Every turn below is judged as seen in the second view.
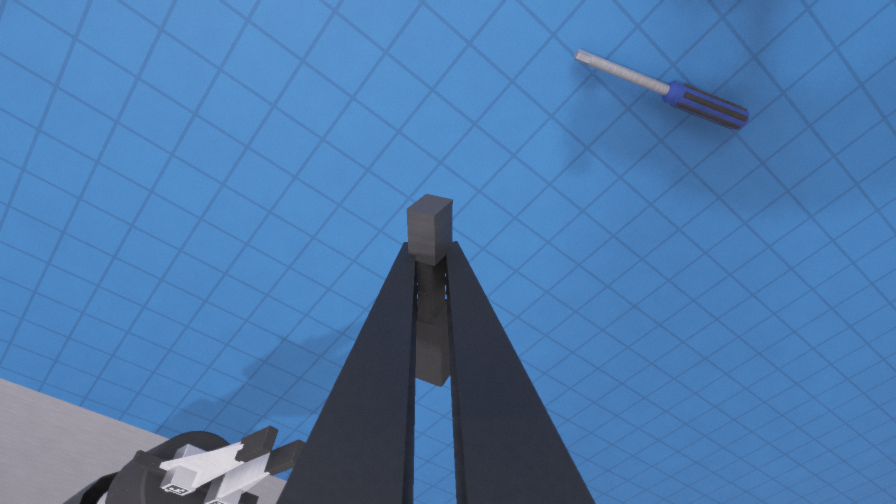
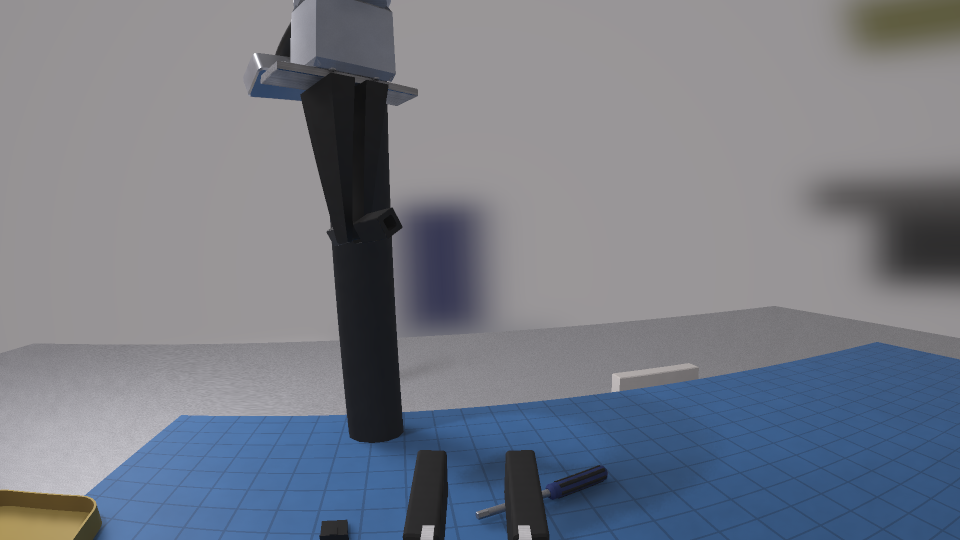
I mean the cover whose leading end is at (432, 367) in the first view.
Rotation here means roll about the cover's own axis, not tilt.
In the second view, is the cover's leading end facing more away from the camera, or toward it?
toward
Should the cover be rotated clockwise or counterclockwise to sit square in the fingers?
clockwise
